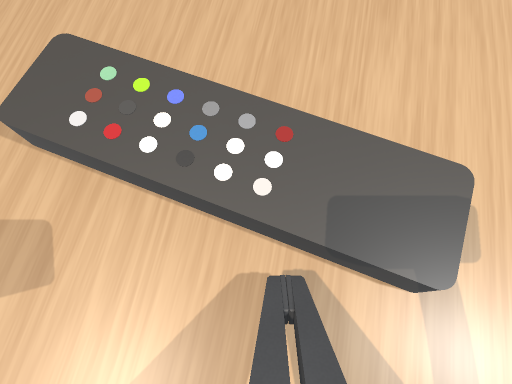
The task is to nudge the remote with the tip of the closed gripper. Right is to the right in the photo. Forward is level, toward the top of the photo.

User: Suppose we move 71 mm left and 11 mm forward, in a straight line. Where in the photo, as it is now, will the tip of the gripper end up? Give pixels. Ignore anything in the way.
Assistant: (92, 249)

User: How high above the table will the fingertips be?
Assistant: 14 mm

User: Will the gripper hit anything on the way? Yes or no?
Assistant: No
